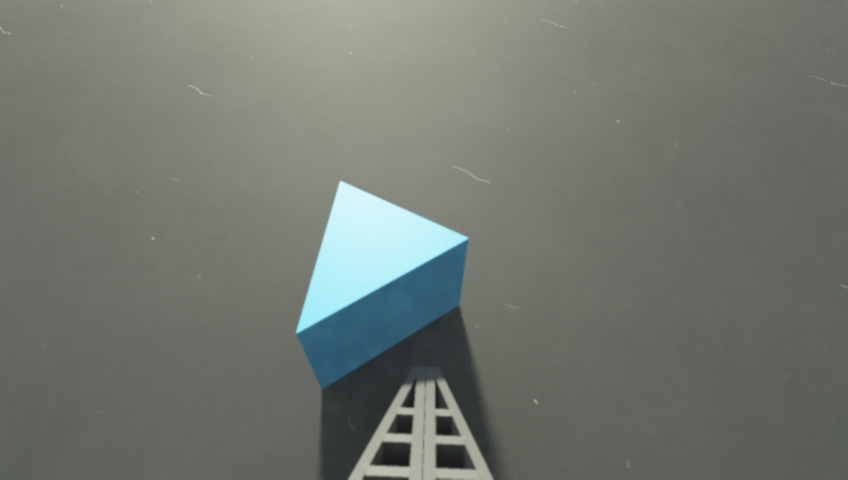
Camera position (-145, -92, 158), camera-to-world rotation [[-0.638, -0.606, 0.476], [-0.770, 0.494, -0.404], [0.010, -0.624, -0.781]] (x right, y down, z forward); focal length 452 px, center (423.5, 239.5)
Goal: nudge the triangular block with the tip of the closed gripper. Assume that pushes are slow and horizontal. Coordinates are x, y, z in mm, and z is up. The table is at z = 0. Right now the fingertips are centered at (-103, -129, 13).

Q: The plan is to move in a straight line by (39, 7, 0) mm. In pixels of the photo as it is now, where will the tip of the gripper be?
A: (340, 313)

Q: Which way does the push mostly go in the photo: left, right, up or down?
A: left

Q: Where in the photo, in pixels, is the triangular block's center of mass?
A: (375, 280)

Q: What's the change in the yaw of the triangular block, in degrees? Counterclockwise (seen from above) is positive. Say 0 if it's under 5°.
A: -37

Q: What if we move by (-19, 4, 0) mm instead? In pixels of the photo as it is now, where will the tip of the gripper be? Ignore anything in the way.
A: (455, 438)
